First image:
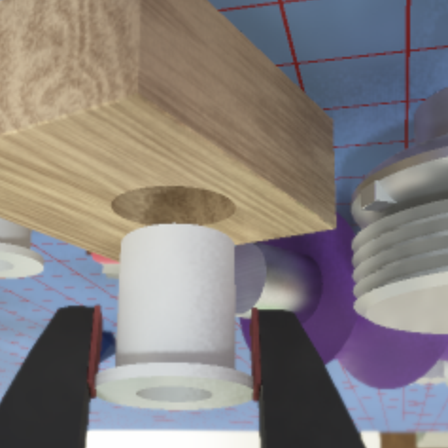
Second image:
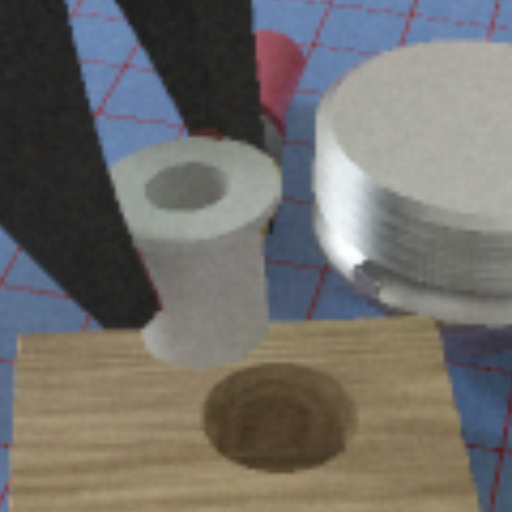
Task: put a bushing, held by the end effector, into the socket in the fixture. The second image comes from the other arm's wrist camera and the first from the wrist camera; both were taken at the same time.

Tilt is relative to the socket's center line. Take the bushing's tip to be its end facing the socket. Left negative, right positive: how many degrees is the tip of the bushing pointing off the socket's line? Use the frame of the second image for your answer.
5°
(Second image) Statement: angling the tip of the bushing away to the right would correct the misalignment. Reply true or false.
false
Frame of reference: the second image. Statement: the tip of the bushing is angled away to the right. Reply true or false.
true
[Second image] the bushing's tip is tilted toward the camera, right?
yes
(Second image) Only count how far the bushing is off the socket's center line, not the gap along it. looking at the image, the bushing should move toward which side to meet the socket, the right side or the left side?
the right side
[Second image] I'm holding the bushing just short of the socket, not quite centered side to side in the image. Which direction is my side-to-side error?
Leftward.
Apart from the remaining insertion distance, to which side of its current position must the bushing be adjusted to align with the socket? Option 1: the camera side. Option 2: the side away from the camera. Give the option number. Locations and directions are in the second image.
1
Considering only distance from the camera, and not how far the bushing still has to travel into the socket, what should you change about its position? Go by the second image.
Move it closer to the camera
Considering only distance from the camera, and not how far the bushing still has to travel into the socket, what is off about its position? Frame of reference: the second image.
It is too far from the camera
